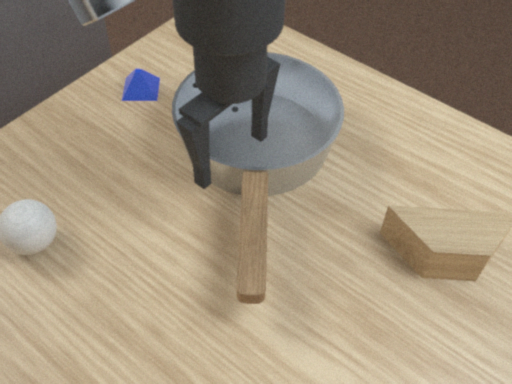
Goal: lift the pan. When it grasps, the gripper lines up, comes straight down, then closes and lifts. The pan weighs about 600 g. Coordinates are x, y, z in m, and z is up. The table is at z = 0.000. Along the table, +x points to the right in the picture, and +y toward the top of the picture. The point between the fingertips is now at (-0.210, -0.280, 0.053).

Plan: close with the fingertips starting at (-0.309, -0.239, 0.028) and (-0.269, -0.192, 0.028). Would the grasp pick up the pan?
No.
